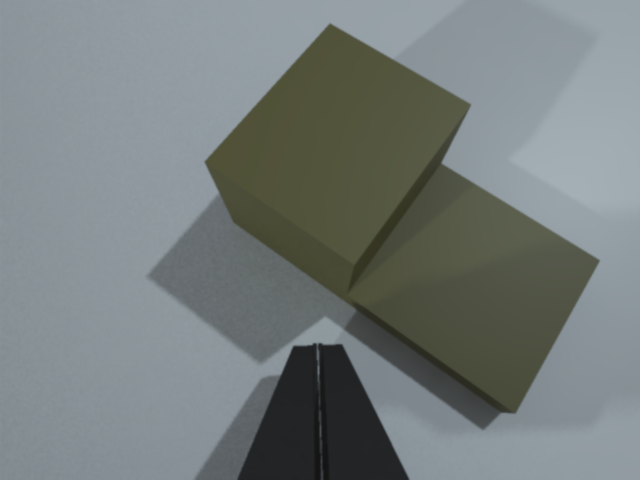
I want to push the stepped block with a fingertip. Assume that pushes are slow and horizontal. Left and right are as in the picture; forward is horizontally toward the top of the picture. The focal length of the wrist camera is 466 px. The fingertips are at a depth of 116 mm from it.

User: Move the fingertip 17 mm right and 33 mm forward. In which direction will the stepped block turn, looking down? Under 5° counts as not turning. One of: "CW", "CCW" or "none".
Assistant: CCW

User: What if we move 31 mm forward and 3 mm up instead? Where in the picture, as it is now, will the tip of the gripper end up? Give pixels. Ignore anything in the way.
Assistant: (318, 238)

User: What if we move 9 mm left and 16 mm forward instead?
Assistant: (283, 295)

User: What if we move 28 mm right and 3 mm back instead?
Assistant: (432, 371)
